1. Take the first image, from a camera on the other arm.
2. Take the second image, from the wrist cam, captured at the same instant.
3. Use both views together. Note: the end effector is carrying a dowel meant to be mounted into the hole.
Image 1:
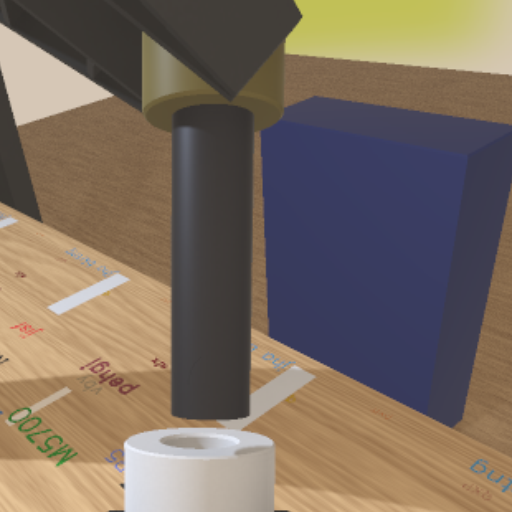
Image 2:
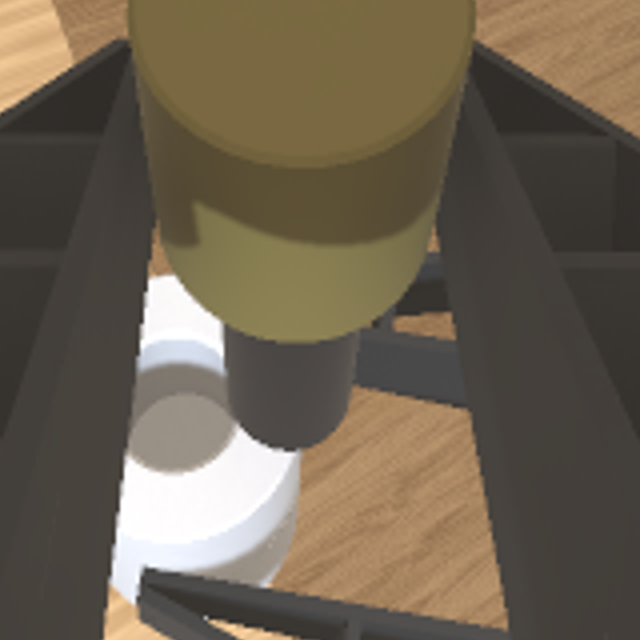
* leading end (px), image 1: [210, 414]
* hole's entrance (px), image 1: [199, 440]
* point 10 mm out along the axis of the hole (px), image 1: [200, 387]
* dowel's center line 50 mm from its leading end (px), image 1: [213, 103]
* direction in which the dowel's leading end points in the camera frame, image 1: [-0.01, 1.00, 0.10]
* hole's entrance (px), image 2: [175, 399]
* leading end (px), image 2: [288, 384]
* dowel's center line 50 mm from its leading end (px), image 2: [295, 192]
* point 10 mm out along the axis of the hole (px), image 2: [170, 371]
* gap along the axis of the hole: 6.9 mm
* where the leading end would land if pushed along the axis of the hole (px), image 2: [288, 404]
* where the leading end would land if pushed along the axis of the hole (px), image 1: [209, 454]
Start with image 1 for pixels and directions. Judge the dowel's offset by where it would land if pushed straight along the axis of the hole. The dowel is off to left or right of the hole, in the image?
Right
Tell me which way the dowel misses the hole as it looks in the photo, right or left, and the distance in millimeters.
Right, 1.8 millimeters
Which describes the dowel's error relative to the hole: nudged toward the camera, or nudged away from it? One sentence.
It's nudged toward the camera.
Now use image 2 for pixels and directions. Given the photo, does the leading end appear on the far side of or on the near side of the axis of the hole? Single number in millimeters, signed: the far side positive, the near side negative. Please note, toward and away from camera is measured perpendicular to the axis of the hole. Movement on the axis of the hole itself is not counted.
-1.5
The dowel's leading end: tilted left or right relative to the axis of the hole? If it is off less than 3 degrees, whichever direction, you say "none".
none
